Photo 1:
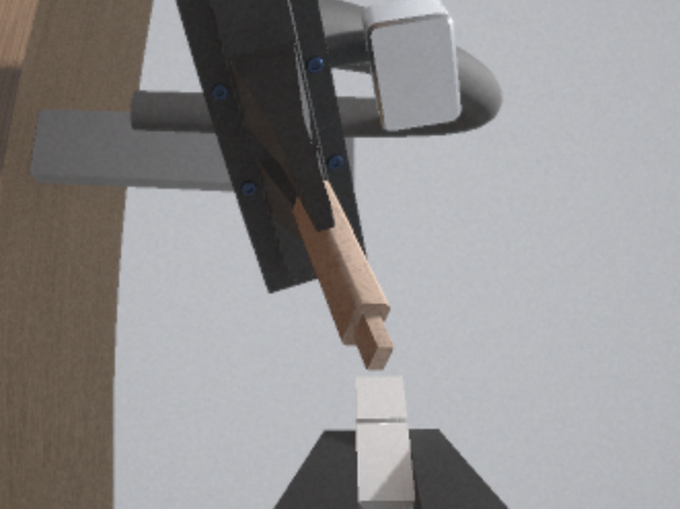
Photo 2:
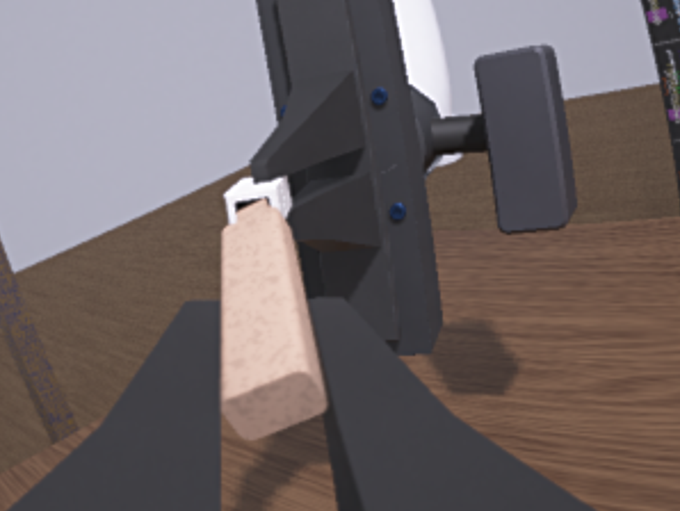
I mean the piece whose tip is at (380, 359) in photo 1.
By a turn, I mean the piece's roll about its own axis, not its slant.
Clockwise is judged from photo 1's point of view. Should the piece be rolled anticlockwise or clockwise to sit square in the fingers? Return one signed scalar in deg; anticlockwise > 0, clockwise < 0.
+28

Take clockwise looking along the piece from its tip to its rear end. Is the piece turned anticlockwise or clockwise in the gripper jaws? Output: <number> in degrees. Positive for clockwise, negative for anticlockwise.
+28

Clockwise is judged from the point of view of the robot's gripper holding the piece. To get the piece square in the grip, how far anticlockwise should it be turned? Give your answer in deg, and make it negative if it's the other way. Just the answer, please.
-28

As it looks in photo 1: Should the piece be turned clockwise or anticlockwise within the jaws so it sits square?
anticlockwise
